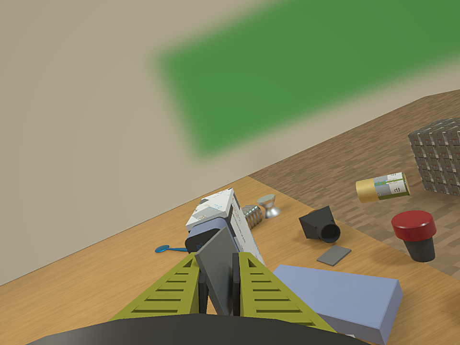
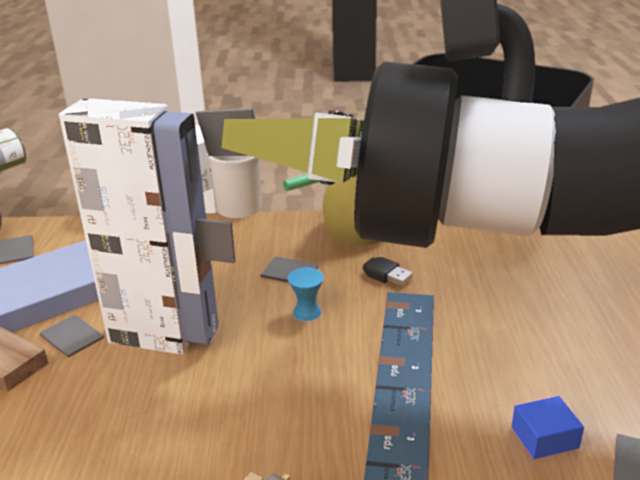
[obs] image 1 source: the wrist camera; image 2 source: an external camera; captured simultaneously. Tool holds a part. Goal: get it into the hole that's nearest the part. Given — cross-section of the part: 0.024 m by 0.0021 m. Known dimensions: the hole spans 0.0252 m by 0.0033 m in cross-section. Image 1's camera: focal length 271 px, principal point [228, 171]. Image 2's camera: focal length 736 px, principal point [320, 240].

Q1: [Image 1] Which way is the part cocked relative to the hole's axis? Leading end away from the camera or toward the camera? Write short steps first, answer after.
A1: Leading end at [235, 251]
30 mm back along its center line: [212, 284]
If it were straight, that would be at [229, 294]
The difference has a component of 5.0 px toward the camera
At about 2.62 px/mm, that's 5.0 / 2.62 = 1.9 mm
Its back end leans asin(1.9 / 30) = 4° that way, so its leading end points away from the camera
So: away
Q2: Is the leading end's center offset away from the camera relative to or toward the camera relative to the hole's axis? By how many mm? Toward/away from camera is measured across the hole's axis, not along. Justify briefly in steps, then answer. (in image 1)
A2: Image 1: leading end at [235, 251], hole at [213, 273]
Image 2: leading end at [202, 134], hole at [189, 159]
Let g be the gap along the axis, d the offset away from image 1's camera, and s the offset to the right in image 1
s ≈ 7.6 mm
In image 1 it looks -11.1 mm out along the axis: 0.54 g + 0.84 d - 0.04 s = -11.1
In image 2 it looks 5.8 mm out along the axis: 0.92 g - 0.04 d + 0.4 s = 5.8
Solving: g = 2.4 mm, d = -14.4 mm
So: 14.4 mm toward
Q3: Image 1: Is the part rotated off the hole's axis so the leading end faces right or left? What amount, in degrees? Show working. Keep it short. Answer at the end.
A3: Leading end at [235, 251]
30 mm back along its center line: [212, 284]
If it were straight, that would be at [229, 294]
The difference has a component of 18.7 px left
At about 2.96 px/mm, that's 18.7 / 2.96 = 6.3 mm
Its back end leans asin(6.3 / 30) = 12° that way, so its leading end points right
So: 12° right
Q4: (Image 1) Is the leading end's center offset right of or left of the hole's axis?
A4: right
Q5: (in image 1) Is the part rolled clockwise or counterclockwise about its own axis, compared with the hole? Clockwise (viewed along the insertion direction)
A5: counterclockwise
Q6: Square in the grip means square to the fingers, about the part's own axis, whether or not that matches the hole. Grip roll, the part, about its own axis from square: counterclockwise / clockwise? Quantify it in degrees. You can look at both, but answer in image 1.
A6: 24° counterclockwise
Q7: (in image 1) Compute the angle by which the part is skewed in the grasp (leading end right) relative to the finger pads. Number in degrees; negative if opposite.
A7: +16
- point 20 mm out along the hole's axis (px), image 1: [207, 302]
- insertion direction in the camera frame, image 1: [0.08, -0.19, 0.98]
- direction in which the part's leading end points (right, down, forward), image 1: [0.28, -0.09, 0.96]
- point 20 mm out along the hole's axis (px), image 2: [227, 163]
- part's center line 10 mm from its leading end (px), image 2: [219, 133]
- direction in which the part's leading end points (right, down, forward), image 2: [-0.91, -0.03, 0.42]
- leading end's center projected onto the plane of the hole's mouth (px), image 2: [198, 133]
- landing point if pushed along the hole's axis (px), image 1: [235, 249]
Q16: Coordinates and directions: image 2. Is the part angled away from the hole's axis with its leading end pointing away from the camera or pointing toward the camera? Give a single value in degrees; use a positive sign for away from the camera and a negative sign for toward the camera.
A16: +12
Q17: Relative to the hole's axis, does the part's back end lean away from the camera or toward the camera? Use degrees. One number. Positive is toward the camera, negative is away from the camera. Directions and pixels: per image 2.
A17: +12
